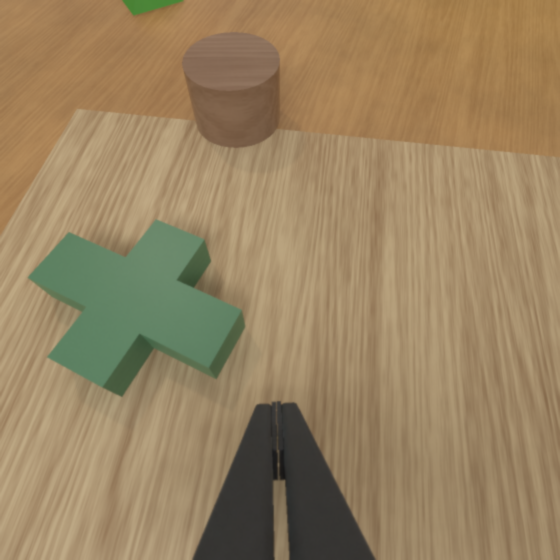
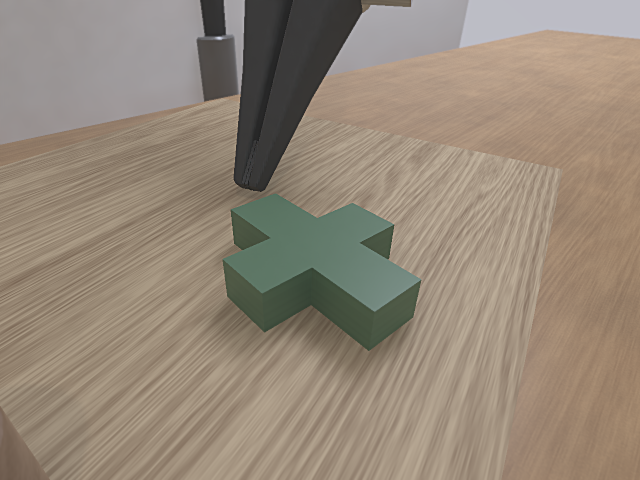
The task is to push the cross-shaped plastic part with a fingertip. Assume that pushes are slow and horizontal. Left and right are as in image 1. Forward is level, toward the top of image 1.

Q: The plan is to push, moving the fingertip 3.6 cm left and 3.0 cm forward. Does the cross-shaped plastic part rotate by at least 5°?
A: No.

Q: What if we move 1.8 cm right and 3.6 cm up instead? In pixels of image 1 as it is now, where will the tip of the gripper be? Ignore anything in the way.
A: [339, 396]
